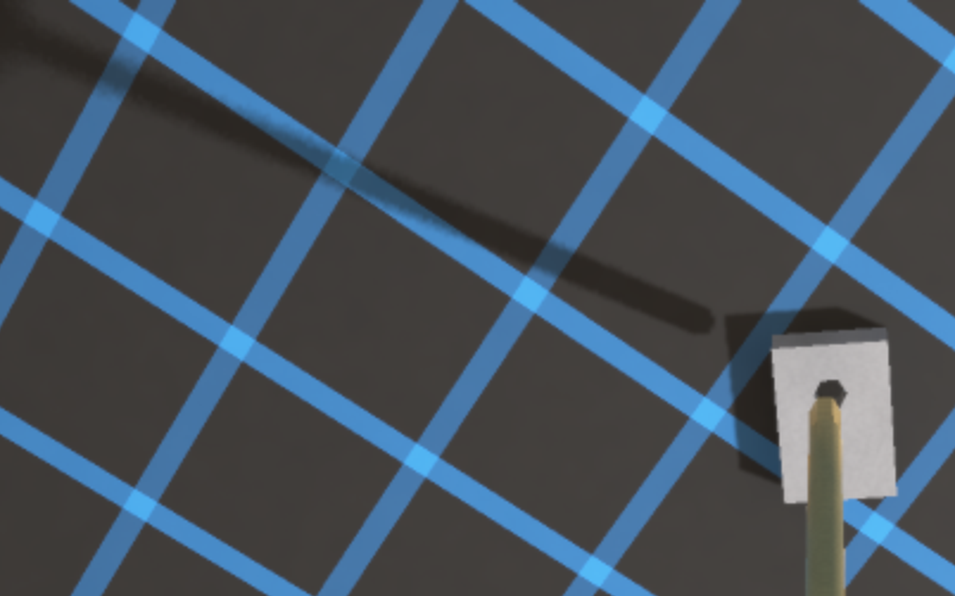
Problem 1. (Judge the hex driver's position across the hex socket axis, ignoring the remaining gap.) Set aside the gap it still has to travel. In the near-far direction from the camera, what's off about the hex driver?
It's too near the camera.
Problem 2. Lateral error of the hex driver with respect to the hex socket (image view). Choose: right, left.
Left
